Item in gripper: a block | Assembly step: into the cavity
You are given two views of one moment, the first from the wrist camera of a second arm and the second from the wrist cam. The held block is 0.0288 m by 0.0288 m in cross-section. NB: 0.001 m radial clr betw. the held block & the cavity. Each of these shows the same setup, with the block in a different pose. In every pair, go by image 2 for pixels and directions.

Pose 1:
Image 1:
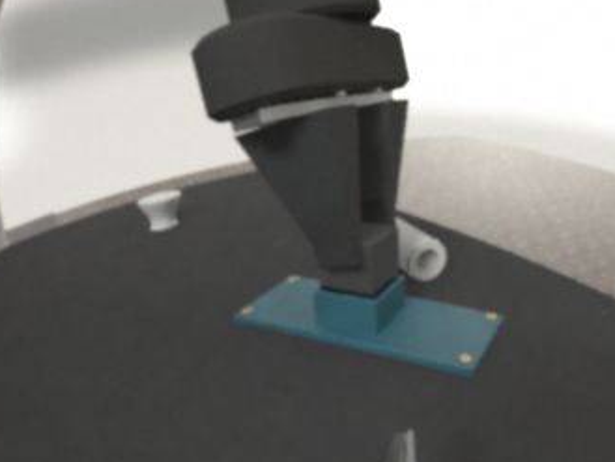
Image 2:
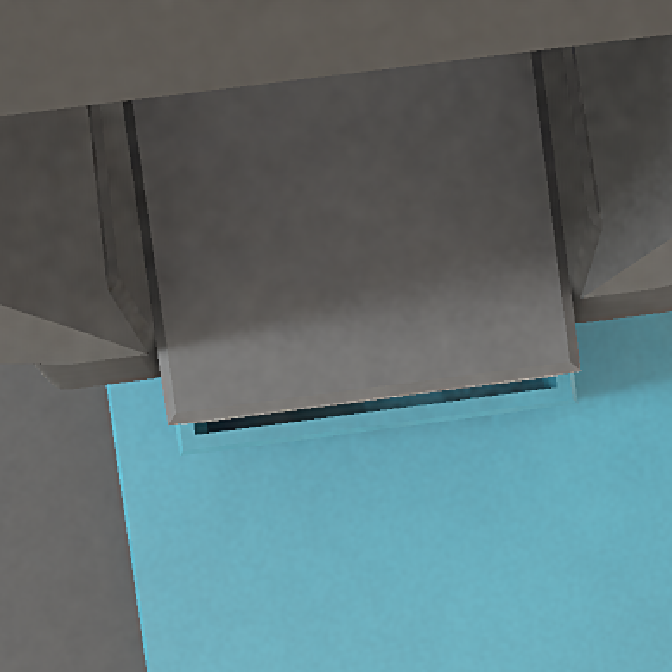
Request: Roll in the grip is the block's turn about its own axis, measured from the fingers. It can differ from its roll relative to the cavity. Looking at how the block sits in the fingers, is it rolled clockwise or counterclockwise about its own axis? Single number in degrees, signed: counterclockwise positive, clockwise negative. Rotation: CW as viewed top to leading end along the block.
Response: 0

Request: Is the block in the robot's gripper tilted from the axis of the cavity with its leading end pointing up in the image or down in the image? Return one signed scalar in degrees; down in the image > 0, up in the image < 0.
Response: 0

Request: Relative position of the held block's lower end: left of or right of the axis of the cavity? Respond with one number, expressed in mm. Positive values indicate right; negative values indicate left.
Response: 0
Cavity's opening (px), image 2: (352, 229)
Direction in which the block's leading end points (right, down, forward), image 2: [-0.05, -0.05, 1.00]

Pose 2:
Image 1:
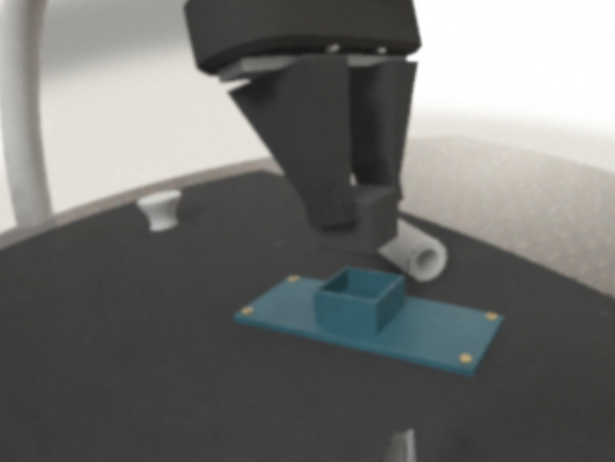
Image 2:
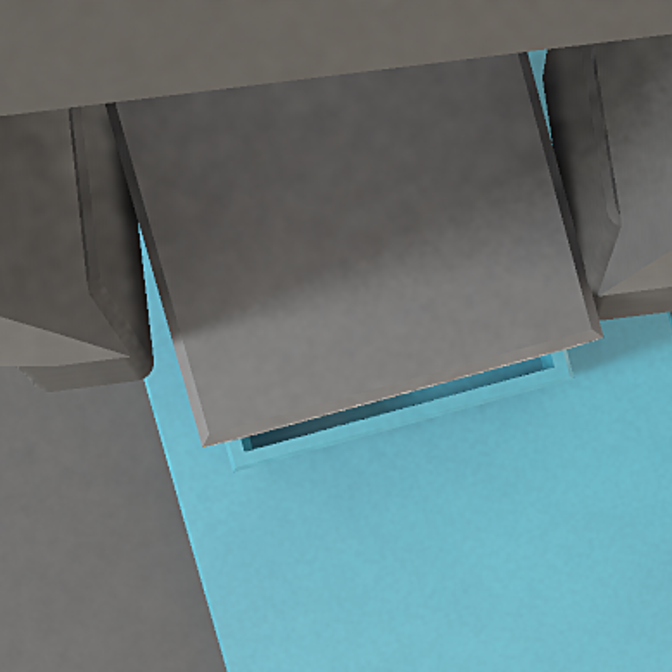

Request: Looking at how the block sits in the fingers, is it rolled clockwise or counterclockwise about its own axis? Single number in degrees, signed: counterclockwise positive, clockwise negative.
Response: 8

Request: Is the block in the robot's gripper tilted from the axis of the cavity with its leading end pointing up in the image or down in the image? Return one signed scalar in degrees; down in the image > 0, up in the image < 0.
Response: 0

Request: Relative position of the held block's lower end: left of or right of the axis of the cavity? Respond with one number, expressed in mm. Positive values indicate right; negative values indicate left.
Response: 0
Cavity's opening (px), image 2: (356, 253)
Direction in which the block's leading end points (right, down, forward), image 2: [-0.05, -0.05, 1.00]

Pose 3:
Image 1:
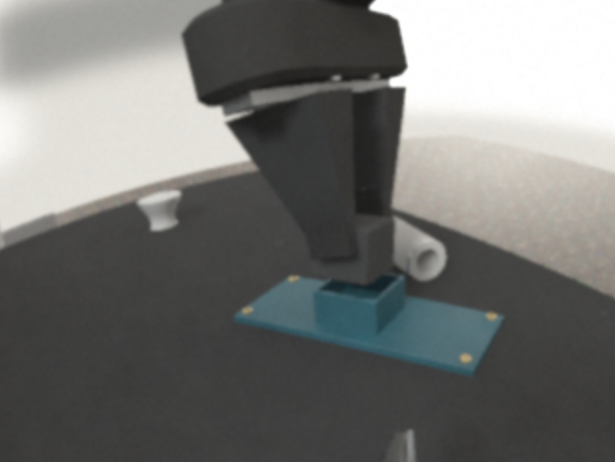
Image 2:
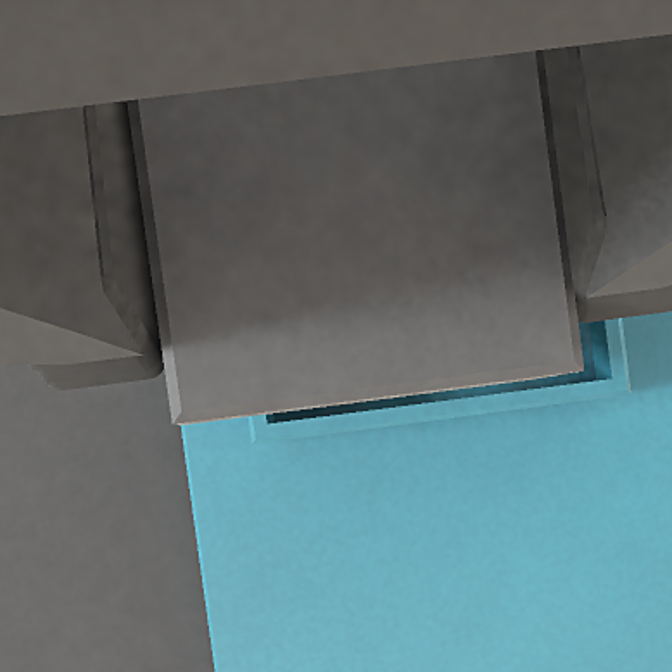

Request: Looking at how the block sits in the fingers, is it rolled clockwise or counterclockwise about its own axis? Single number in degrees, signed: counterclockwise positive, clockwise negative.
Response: 0

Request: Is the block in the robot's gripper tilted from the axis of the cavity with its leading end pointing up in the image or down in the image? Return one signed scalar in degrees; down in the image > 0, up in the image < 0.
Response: 0

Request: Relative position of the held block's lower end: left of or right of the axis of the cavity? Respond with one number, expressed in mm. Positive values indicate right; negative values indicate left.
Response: -7
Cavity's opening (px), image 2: (417, 227)
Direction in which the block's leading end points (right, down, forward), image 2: [-0.12, -0.04, 0.99]

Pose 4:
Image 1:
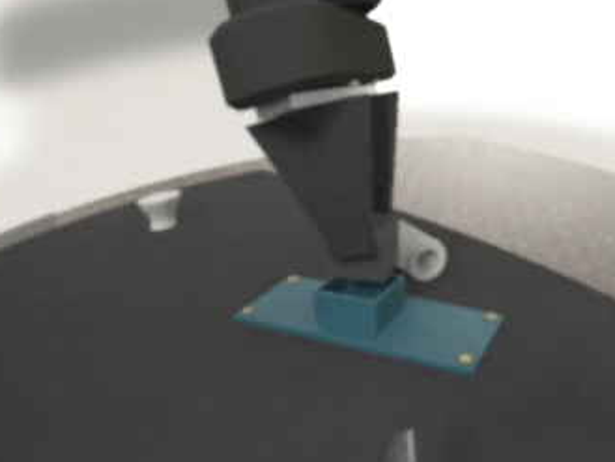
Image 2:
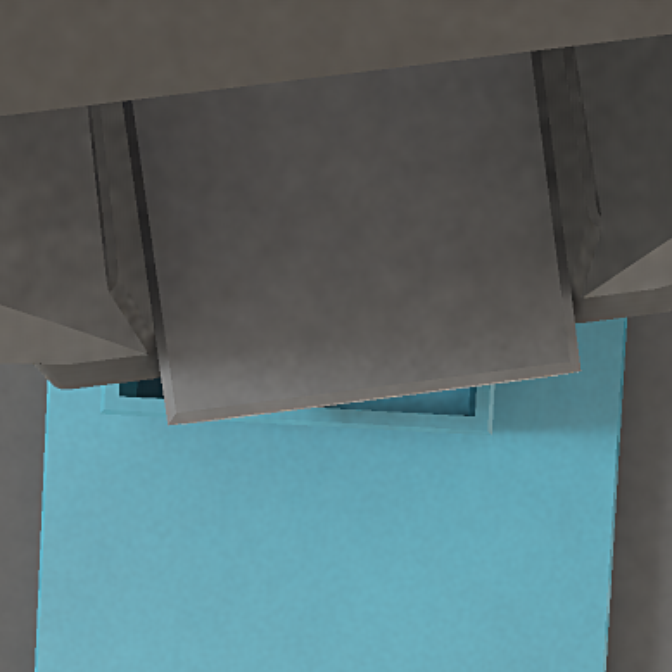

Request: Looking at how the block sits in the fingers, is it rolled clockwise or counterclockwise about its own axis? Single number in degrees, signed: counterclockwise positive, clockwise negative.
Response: 0

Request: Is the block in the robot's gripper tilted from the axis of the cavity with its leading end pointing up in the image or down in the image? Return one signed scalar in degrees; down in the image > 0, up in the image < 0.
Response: 0

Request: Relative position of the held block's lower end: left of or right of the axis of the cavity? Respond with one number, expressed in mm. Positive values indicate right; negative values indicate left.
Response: 4
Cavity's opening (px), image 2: (307, 228)
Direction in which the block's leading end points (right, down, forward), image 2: [-0.05, -0.05, 1.00]

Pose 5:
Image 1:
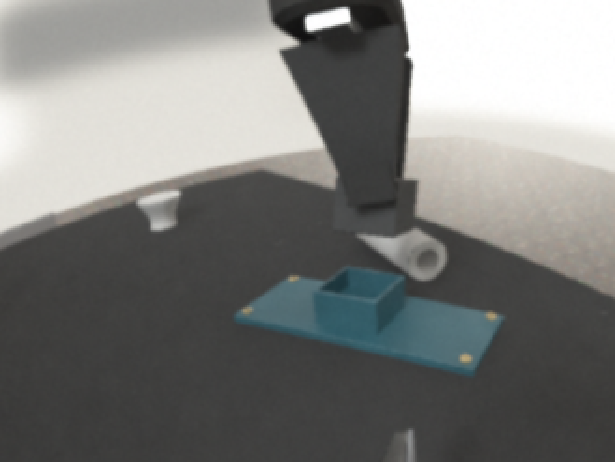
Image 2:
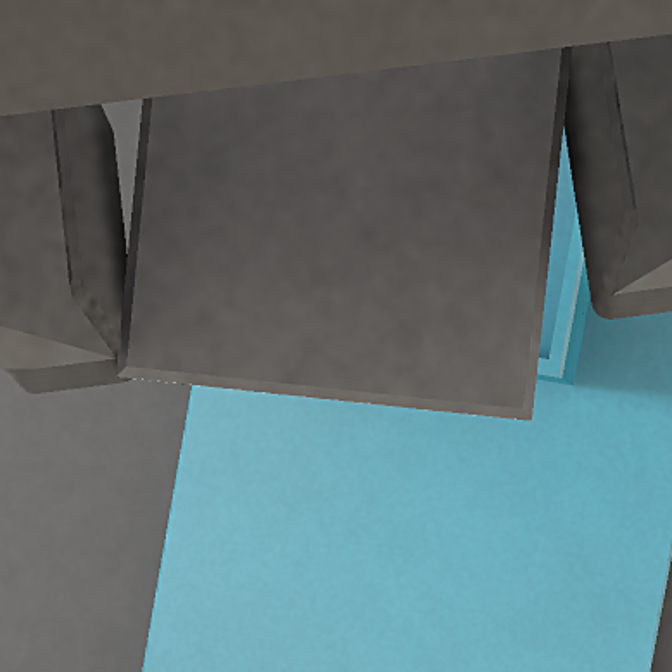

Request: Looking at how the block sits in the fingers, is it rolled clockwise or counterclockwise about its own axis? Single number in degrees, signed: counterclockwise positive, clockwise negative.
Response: -14

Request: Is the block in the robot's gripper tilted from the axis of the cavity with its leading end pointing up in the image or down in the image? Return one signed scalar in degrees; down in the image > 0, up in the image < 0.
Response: -2

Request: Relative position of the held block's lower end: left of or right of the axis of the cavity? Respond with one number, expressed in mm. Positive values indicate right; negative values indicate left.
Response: -2
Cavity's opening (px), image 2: (424, 178)
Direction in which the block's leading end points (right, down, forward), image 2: [-0.05, -0.05, 1.00]
